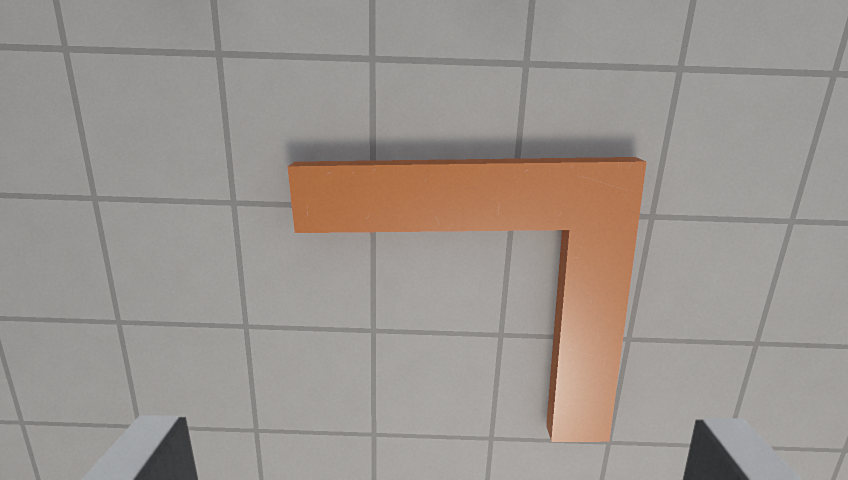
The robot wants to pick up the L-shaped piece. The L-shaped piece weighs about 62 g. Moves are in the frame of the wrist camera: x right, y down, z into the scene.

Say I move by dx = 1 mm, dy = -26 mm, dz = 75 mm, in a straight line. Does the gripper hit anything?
No.

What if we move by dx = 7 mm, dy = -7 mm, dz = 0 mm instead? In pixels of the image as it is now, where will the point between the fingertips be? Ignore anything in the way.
[476, 424]

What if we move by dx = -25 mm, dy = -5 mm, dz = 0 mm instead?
[310, 431]
